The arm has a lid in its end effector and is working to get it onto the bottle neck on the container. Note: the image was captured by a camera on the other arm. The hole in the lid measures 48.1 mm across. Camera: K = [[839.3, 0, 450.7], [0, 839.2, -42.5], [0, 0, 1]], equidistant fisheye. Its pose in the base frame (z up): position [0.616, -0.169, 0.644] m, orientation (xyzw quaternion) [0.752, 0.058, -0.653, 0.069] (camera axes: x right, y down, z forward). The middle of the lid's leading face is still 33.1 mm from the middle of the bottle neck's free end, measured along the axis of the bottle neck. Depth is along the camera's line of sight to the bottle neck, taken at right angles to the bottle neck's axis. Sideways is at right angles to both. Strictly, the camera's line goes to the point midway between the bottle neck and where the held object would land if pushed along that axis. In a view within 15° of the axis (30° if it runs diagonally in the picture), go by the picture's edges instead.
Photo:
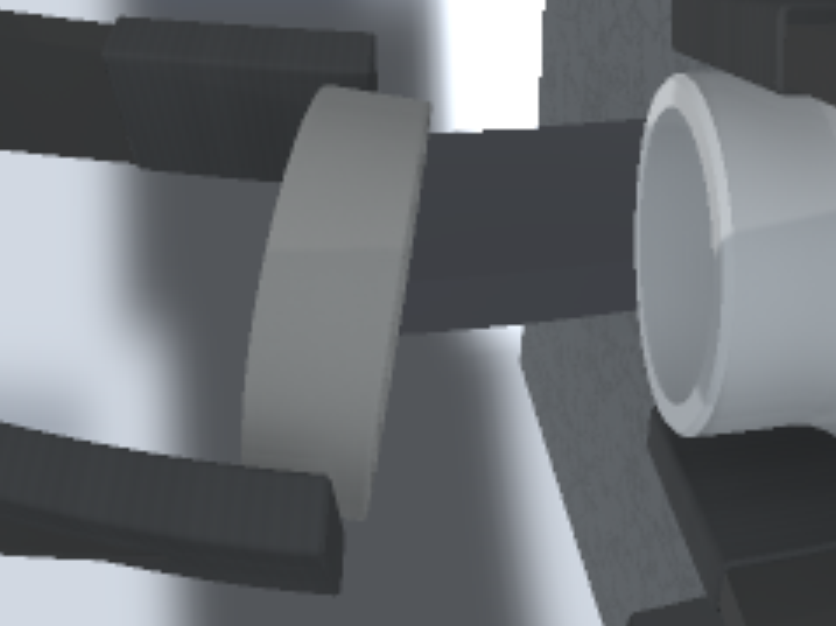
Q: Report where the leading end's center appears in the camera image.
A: (399, 311)

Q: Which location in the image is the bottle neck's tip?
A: (670, 255)

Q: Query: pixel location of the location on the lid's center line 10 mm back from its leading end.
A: (315, 297)

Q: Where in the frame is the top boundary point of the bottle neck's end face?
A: (661, 85)

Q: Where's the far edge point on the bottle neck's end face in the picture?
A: (635, 261)

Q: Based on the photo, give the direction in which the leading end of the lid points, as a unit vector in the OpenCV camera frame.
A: [0.99, 0.15, -0.02]

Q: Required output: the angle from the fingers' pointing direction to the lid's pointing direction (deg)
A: 6 degrees

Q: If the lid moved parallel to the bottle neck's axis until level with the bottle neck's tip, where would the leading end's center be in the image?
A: (679, 305)

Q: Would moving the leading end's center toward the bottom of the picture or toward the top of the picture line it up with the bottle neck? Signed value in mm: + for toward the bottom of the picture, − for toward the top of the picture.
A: -6.3

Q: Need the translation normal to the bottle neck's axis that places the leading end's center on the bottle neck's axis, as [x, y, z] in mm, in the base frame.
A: [-6.6, 3.2, -1.0]

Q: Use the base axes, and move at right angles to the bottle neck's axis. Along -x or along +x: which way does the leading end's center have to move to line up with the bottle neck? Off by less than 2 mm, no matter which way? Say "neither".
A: -x

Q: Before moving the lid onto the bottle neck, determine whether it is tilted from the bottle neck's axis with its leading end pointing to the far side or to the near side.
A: far side

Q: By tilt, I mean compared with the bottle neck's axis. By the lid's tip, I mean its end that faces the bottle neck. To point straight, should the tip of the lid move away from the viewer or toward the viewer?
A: toward

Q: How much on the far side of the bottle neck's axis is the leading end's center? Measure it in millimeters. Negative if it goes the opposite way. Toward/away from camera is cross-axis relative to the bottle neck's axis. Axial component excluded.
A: -3.9

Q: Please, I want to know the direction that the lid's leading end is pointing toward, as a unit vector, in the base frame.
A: [0.18, -0.15, -0.97]

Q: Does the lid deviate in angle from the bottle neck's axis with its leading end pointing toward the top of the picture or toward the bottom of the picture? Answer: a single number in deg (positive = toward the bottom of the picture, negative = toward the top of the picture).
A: 8
